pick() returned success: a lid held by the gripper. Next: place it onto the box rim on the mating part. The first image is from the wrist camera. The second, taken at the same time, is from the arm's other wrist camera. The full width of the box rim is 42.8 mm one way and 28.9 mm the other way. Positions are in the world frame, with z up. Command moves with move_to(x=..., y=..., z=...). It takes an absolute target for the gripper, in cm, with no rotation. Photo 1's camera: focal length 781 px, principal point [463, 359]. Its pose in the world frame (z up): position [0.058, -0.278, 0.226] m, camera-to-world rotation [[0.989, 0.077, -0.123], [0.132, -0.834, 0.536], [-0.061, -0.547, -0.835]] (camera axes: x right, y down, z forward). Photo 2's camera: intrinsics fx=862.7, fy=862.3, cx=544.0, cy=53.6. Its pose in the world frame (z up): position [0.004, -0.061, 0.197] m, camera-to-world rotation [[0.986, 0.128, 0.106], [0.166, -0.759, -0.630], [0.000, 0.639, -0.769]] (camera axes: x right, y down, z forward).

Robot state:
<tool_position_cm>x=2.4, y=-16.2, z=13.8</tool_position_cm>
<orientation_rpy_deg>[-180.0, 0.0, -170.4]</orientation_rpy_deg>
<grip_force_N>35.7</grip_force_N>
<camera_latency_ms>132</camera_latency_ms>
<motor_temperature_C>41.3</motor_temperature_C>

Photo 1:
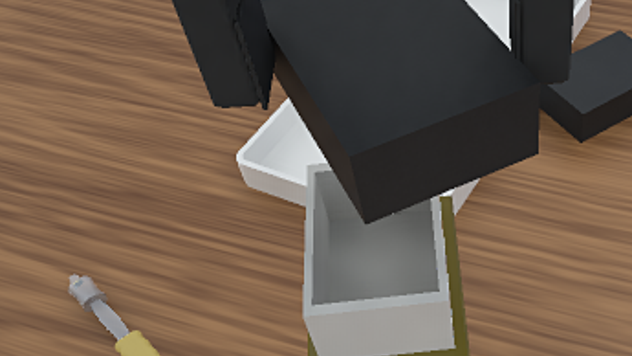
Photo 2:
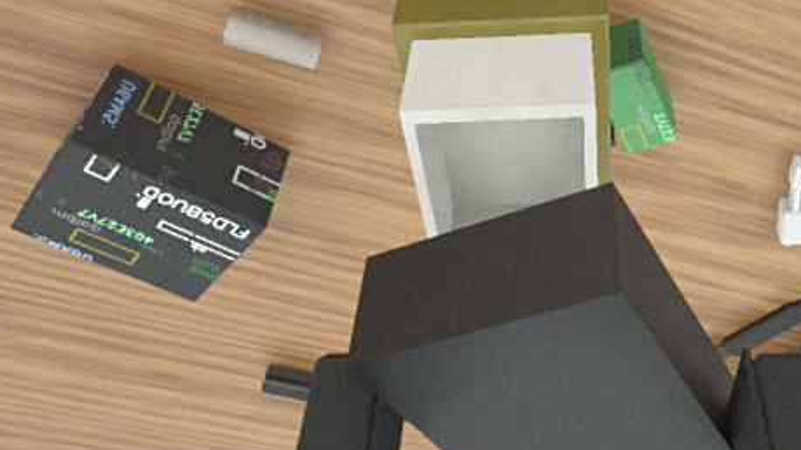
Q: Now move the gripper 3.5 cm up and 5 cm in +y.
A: move_to(x=2.4, y=-11.2, z=17.3)
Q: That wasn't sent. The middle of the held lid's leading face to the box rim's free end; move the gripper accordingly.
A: move_to(x=1.6, y=-16.9, z=11.3)
